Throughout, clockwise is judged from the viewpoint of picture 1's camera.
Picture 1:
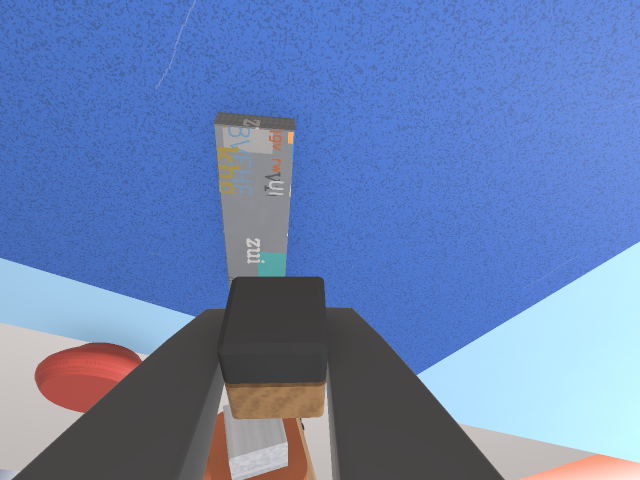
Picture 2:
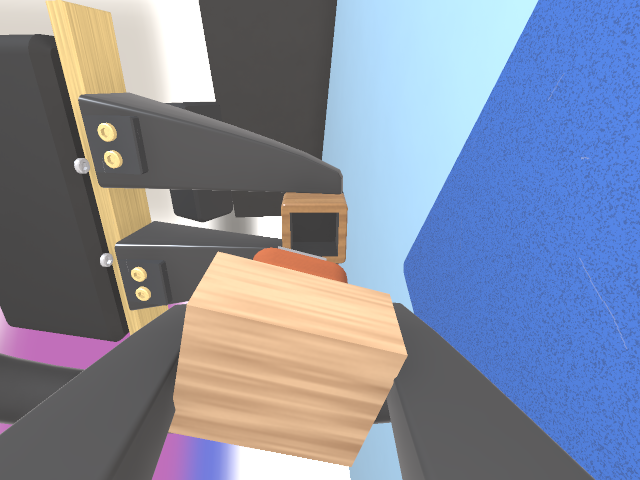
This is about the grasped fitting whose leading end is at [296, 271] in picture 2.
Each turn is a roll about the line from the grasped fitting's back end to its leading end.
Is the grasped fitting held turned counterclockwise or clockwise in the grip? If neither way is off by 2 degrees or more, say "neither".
counterclockwise
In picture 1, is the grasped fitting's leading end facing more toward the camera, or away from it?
toward
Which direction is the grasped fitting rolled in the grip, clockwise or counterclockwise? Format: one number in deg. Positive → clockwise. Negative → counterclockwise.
-15
